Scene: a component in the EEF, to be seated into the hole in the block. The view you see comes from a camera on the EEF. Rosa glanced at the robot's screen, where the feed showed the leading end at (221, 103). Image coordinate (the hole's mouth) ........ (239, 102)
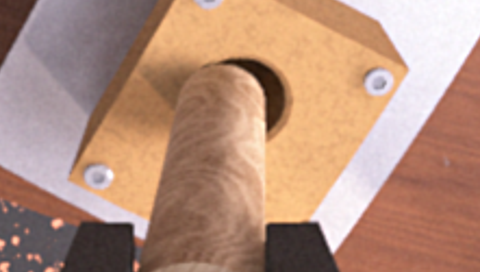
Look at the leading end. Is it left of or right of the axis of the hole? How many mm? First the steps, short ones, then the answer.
Leading end at (221, 103), hole at (239, 102)
Gap along the axis ≈ 0.6 mm
Pushed straight in, it lands at (221, 102)
Its miss has a component of 18.0 px left
Scale that way ≈ 4.48 px/mm
Offset = 18.0 / 4.48 = 4.0 mm
Answer: 4.0 mm left
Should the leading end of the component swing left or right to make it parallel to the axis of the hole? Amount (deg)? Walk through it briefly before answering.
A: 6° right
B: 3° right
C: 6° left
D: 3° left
Leading end at (221, 103)
50 mm back along its center line: (208, 214)
If it were straight, that would be at (223, 214)
The difference has a component of 14.6 px left
At about 5.93 px/mm, that's 14.6 / 5.93 = 2.5 mm
Its back end leans asin(2.5 / 50) = 3° that way, so its leading end points right
Answer: D
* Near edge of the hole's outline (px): (237, 59)
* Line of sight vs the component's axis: 23°
